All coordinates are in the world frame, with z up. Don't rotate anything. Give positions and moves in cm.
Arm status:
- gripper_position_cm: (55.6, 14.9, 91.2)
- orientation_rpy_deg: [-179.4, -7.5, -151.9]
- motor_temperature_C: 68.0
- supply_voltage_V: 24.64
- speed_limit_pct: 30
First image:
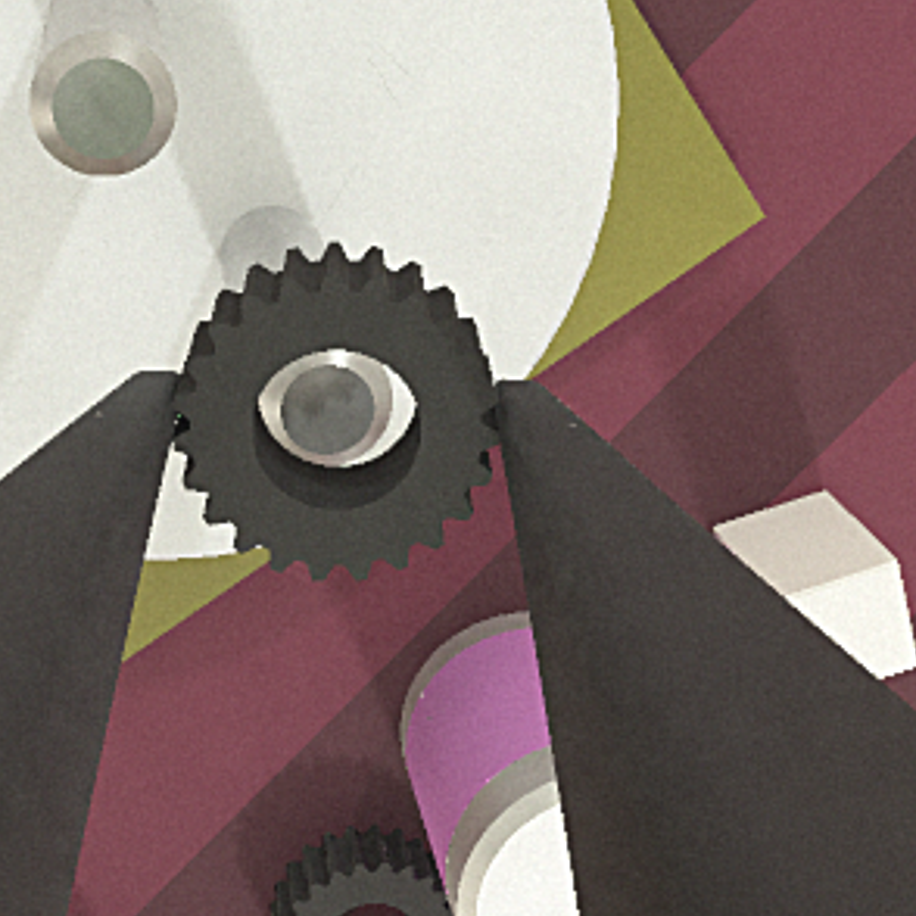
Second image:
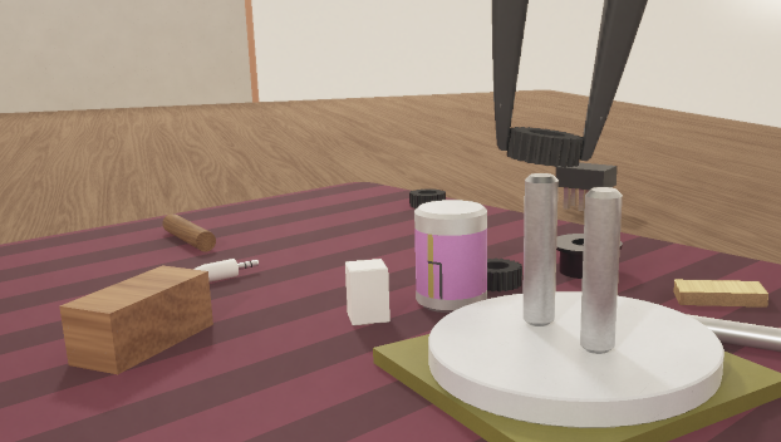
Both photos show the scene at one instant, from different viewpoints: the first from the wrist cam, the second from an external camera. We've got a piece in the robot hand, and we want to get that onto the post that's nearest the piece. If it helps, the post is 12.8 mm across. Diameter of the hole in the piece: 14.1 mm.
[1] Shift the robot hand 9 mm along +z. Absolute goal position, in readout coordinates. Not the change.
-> (55.6, 14.9, 92.1)
